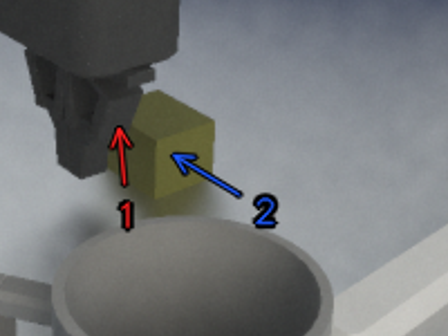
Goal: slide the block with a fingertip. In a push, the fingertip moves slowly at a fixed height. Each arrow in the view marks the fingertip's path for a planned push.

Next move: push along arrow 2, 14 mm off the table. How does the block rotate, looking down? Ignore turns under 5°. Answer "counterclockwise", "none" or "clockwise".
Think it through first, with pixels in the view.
The push goes from [239, 194] to [174, 155].
In the view, it goes mostly left.
The center of mass is at [156, 142].
The push's line passes through the center of mass.
Pushing left, through the center of mass, slides it with almost no turn.
Answer: none
